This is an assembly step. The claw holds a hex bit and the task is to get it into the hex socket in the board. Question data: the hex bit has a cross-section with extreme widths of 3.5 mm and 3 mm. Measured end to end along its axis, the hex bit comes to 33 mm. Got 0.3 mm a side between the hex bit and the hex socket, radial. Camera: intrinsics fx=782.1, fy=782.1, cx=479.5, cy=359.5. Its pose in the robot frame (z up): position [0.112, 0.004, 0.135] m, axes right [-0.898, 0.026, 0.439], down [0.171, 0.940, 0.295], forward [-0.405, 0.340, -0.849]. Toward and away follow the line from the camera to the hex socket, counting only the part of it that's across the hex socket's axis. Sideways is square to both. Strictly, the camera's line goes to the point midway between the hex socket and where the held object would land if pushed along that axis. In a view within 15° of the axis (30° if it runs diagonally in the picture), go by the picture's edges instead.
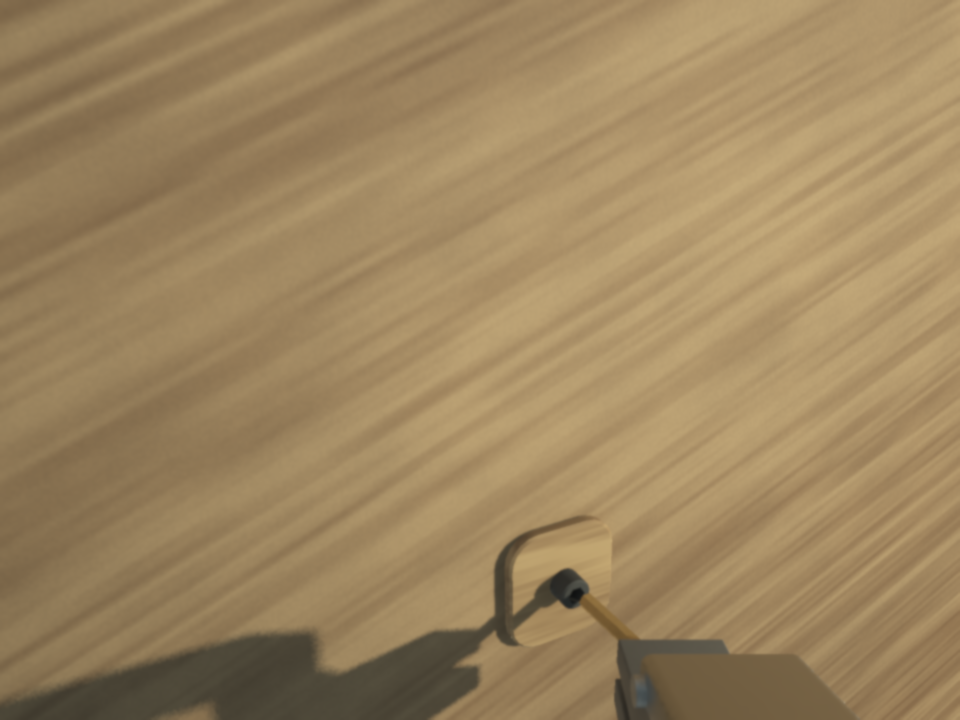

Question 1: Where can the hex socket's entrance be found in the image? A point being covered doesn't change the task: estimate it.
[576, 595]
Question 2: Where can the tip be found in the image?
[585, 599]
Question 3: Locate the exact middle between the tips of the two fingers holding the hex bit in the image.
[667, 670]
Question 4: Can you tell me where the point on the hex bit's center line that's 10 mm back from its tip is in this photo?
[616, 628]
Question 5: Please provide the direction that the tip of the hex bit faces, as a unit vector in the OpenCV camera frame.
[-0.53, -0.35, 0.78]
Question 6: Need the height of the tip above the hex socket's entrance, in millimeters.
2.0 mm
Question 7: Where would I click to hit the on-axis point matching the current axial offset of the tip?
[581, 600]
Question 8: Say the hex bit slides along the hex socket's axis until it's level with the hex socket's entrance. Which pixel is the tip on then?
[579, 594]
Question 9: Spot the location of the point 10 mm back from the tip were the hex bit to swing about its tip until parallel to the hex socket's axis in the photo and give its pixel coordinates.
[612, 627]
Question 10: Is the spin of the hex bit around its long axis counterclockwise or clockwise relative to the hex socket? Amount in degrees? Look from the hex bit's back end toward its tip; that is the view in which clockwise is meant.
clockwise, 2°
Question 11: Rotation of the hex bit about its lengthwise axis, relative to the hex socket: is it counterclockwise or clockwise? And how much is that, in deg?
clockwise, 2°
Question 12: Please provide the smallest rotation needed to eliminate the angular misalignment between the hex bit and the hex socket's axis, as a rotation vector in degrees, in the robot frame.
[4, 6, 0]
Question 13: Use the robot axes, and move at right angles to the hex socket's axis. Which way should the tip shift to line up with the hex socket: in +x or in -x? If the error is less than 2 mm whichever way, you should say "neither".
neither
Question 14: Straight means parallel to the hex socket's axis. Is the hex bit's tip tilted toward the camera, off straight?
Yes.
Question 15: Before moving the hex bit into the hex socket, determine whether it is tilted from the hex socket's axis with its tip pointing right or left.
left
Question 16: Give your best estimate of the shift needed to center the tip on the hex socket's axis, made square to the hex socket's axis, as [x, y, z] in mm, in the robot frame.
[0.8, 0.0, 0.0]
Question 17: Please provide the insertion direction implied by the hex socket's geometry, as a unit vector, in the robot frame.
[0.00, 0.00, -1.00]
